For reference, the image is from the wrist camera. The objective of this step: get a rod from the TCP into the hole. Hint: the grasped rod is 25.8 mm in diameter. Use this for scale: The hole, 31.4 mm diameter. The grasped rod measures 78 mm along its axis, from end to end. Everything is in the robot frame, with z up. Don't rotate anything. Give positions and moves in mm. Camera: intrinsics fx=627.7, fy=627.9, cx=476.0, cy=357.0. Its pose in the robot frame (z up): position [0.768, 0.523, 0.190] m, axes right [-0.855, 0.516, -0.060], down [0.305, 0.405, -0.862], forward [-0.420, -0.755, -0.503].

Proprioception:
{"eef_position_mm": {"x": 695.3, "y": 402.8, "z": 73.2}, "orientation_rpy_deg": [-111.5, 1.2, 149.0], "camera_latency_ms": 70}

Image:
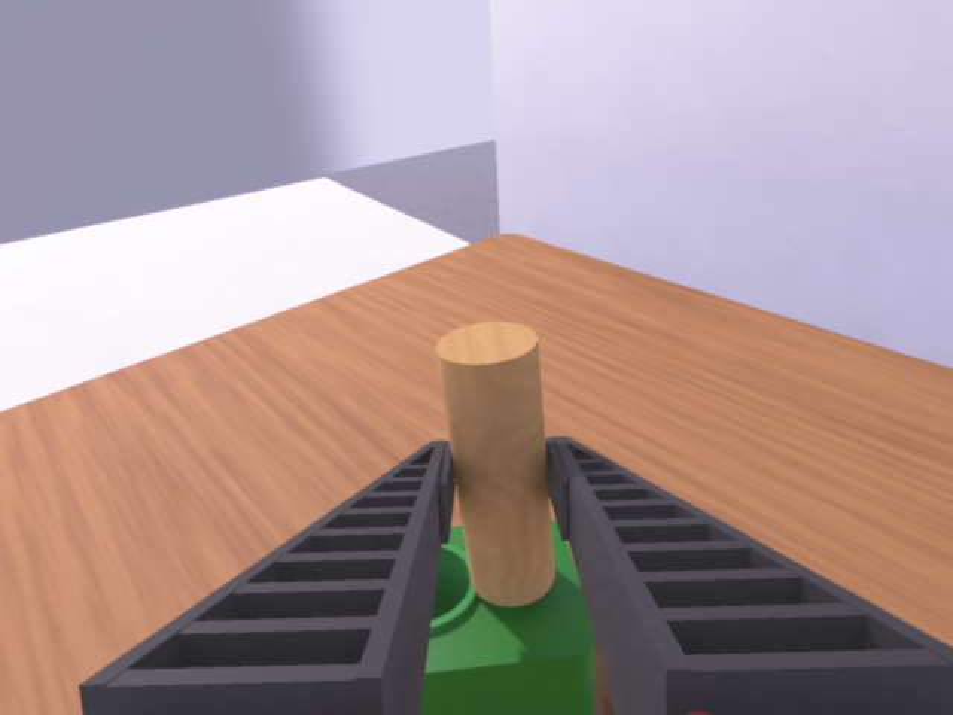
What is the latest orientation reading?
[-111.5, 1.2, 149.0]
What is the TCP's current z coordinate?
73.2
